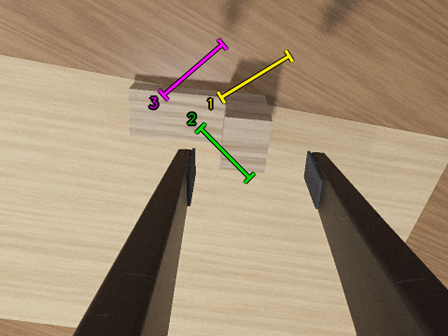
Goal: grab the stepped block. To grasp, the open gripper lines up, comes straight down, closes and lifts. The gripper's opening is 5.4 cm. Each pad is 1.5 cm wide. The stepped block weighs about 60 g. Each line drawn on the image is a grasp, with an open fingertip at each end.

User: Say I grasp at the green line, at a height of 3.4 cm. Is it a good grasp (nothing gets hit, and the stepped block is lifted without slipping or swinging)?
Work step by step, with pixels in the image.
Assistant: Open fingertips: (200, 128) and (249, 177)
Way in: clear.
The fingers overlap it by 1.7 cm from their tips.
They meet a corner or a slope.
That's too steep for friction to hold.
Answer: No.
